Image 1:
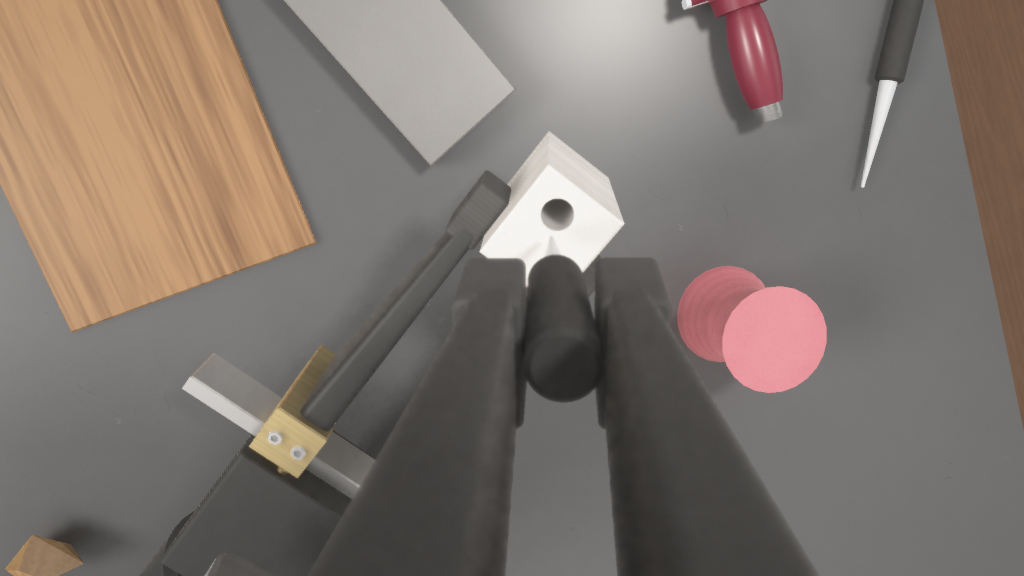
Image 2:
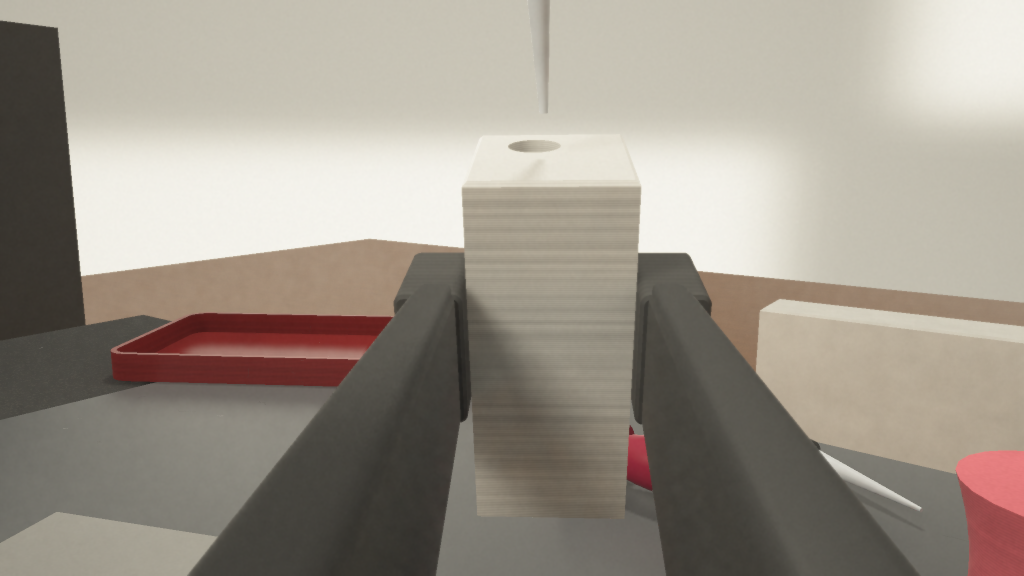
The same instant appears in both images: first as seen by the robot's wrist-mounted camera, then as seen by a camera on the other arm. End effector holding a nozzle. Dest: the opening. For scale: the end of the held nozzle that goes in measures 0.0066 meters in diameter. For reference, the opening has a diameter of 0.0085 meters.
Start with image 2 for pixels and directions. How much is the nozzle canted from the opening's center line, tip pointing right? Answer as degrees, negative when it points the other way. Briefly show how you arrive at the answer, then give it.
Tip at (543,113)
10 mm back along its center line: (540,44)
If it were straight, that would be at (543,44)
The difference has a component of 2.8 px left
At about 6.82 px/mm, that's 2.8 / 6.82 = 0.4 mm
Its rear end leans asin(0.4 / 10) = 2° that way, so its tip points right
=> 2

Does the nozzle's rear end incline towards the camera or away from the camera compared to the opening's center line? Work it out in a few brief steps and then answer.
If it were straight, the nozzle would be seen about 79° from end-on
It's seen about 83° from end-on
Its rear end leans 83 - 79 = 4° away from the camera, so its tip points towards the camera
=> away

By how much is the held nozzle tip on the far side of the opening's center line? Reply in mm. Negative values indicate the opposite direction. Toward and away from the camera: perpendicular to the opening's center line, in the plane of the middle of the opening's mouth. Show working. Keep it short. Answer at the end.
Image 2: tip at (543,113), opening at (534,146)
Image 1: tip at (551,238), opening at (557,214)
Let g be the gap along the axis, d the offset away from image 2's camera, and s the offset to the right in image 2
s ≈ 1.5 mm
In image 2 it looks 4.9 mm out along the axis: 0.97 g + 0.24 d = 4.9
In image 1 it looks 5.7 mm out along the axis: 0.25 g - 0.75 d + 0.62 s = 5.7
Solving: g = 6.1 mm, d = -4.3 mm
=> -4.3
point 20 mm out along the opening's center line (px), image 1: (558,237)
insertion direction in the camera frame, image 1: [0.06, -0.34, 0.94]
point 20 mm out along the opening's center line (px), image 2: (533,14)
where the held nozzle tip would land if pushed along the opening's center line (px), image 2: (543,152)
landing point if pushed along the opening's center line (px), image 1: (551,231)
